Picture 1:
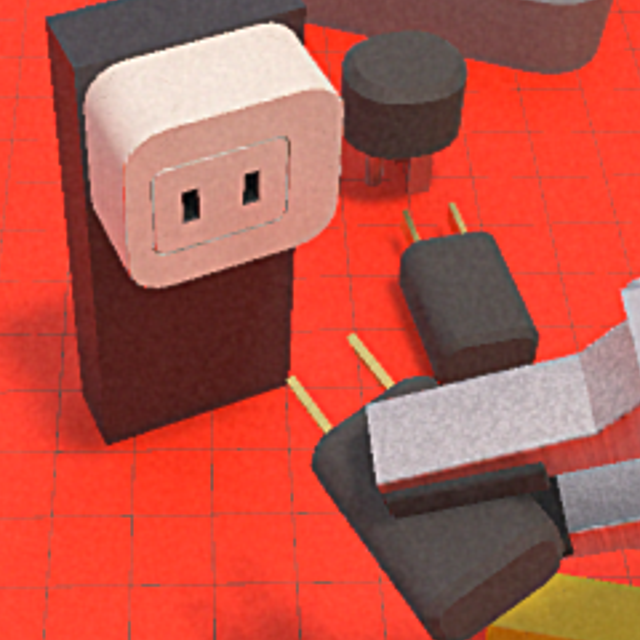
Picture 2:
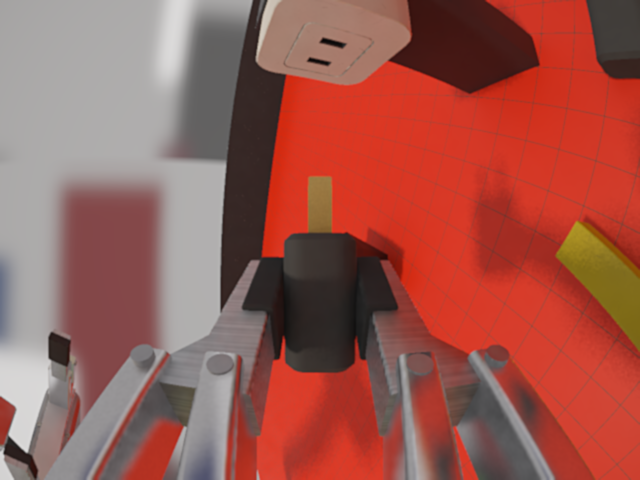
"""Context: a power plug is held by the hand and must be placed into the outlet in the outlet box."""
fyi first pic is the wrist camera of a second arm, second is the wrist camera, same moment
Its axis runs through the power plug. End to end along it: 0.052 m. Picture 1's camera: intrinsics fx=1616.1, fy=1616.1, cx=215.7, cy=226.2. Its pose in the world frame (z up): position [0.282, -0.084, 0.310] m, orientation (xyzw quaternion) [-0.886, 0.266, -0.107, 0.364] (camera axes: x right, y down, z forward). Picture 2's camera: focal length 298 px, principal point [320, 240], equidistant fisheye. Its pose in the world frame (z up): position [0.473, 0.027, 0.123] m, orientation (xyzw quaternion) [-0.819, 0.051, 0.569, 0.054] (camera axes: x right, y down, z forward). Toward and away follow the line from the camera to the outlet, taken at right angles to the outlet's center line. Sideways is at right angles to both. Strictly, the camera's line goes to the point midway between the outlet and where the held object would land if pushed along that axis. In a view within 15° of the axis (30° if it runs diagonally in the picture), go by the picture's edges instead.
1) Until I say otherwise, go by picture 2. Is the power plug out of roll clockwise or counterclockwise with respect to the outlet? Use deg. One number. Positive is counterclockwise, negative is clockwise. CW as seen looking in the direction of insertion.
20

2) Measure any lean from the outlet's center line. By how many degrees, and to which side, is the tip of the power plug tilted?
2° to the left

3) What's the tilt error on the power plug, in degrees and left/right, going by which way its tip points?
2° left

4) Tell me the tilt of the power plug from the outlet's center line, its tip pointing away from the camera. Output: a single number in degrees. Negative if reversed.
6

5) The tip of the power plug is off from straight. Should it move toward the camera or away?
toward

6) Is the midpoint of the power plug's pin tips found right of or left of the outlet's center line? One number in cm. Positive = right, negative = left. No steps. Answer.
-0.01
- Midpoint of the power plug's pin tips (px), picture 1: [323, 363]
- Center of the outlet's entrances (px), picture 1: [221, 196]
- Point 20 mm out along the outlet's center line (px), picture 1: [264, 266]
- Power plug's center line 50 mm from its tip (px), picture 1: [493, 583]
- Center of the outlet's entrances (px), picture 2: [325, 52]
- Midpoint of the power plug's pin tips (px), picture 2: [319, 182]
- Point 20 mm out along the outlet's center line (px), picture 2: [323, 104]
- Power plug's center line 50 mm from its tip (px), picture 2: [319, 353]
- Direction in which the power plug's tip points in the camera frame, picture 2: [0.00, -1.00, 0.07]
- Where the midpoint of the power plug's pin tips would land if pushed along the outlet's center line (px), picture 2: [325, 52]
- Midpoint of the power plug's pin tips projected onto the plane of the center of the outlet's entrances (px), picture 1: [221, 196]
